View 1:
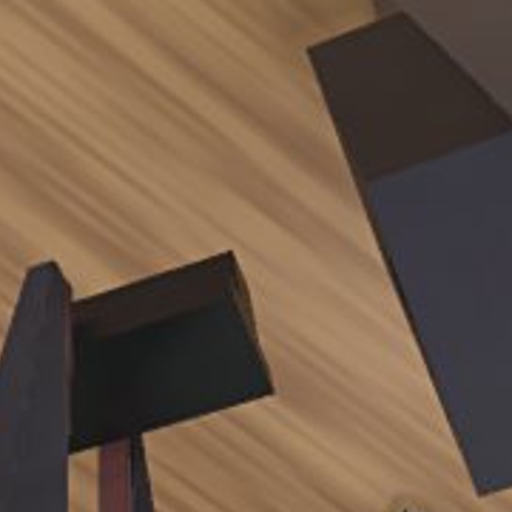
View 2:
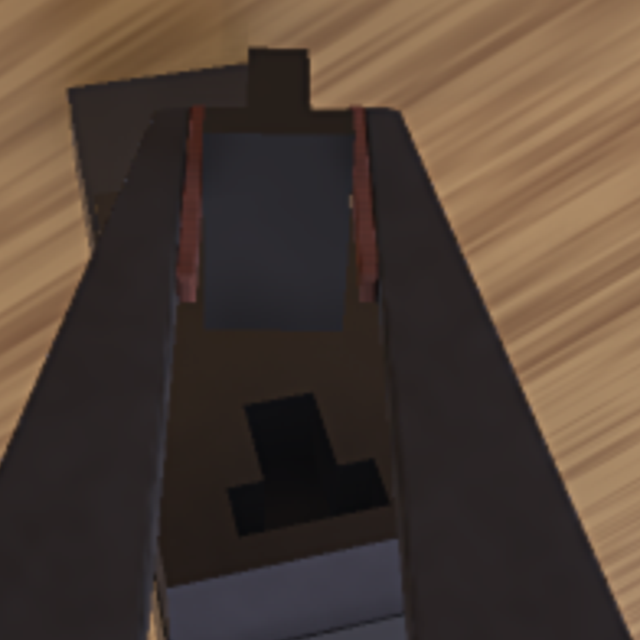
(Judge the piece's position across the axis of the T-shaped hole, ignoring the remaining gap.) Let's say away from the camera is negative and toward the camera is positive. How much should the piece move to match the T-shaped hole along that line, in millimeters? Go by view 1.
+12 mm
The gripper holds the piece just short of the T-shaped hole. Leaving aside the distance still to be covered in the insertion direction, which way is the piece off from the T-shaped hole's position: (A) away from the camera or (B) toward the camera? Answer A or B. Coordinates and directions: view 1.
A
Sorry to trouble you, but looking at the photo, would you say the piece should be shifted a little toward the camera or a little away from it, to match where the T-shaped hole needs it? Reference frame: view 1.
toward
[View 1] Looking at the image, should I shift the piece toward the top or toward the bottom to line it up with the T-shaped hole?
Shift it toward the bottom of the image.
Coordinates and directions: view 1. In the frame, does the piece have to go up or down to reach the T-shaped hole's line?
It has to go down in the frame.
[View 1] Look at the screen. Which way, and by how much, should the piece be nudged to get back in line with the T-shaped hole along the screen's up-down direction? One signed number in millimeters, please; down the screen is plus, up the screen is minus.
+6 mm
